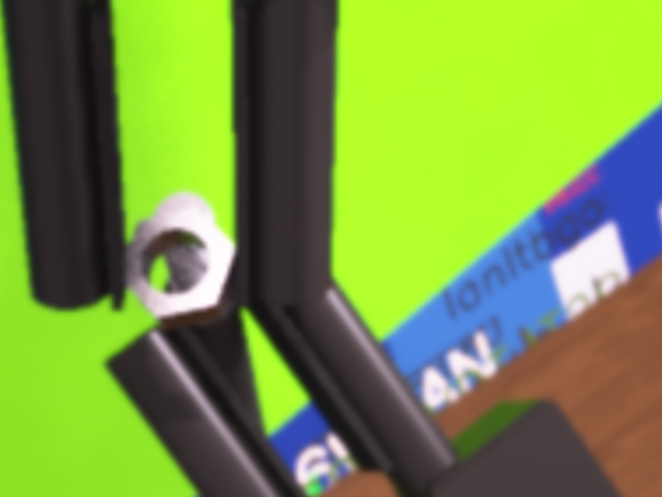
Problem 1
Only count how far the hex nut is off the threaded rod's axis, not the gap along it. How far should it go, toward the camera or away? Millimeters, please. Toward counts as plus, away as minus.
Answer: -7.2 mm

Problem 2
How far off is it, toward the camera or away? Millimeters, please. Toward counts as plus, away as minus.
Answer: +7.2 mm

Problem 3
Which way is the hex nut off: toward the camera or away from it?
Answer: Toward the camera, 7.2 mm.

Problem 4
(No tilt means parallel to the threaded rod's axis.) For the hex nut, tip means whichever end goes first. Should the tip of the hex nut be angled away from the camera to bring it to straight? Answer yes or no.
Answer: no

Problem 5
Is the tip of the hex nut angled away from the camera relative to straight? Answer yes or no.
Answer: yes
